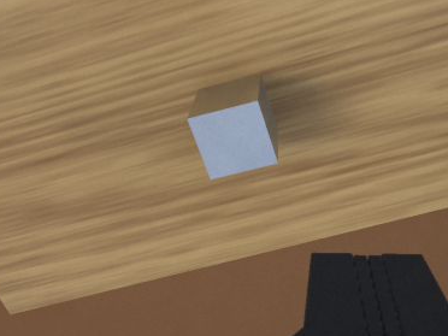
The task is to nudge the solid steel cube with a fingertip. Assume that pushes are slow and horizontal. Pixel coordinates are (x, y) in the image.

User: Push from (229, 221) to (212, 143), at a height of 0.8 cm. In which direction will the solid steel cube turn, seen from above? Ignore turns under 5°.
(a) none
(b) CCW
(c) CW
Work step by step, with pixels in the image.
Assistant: In the image, it goes mostly up.
The center of mass is at (236, 124). Projected to the push's height, it's at (237, 118).
The push's line passes left of the center of mass.
Pushing up, left of the center of mass, turns it clockwise.
Answer: c
